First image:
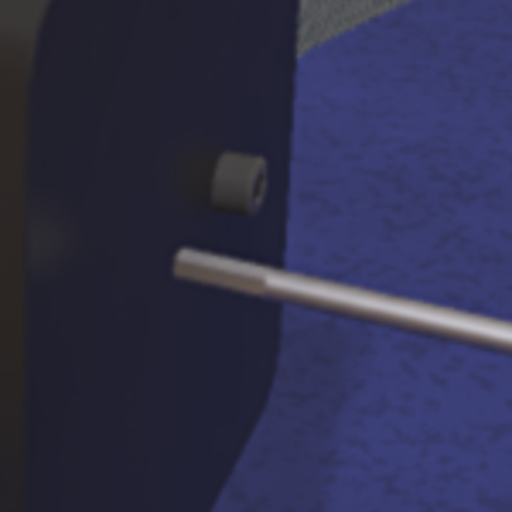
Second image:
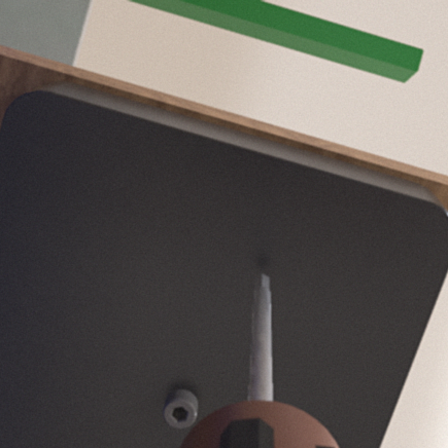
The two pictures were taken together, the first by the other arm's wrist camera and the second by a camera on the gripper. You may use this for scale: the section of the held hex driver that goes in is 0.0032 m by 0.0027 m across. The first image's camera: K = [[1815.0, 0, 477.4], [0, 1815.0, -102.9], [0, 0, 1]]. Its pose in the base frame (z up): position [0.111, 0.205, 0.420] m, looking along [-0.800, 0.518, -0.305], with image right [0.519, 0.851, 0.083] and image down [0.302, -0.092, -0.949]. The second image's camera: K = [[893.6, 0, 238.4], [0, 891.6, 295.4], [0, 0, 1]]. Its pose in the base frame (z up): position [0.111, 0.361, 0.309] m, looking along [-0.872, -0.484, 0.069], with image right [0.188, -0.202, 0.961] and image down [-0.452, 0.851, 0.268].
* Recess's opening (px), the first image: [259, 187]
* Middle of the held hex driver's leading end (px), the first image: [177, 263]
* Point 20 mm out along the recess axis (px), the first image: [419, 213]
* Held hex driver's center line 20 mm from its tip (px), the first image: [363, 305]
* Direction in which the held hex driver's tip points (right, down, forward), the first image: [-0.96, -0.17, 0.20]
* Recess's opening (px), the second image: [179, 414]
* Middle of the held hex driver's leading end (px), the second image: [262, 280]
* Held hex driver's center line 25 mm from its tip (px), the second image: [261, 317]
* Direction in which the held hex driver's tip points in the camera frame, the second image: [0.03, -0.27, 0.96]
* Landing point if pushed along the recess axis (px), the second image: [262, 278]
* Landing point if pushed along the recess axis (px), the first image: [165, 260]

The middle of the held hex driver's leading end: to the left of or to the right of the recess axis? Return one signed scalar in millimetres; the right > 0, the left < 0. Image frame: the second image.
14

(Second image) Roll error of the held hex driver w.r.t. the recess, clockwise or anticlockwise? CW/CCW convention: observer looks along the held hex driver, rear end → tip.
Anticlockwise

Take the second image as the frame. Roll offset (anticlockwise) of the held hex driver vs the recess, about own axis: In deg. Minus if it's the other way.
16.0

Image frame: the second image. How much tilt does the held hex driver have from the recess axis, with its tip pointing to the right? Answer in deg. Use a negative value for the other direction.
0.7

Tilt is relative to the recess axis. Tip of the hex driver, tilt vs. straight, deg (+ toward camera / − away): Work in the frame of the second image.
-4.0°

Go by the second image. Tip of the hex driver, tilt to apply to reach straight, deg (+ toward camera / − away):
4.0°

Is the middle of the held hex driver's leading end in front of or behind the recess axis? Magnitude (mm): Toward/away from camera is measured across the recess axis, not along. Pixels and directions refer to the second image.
32 mm in front

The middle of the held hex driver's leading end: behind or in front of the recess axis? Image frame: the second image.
In front
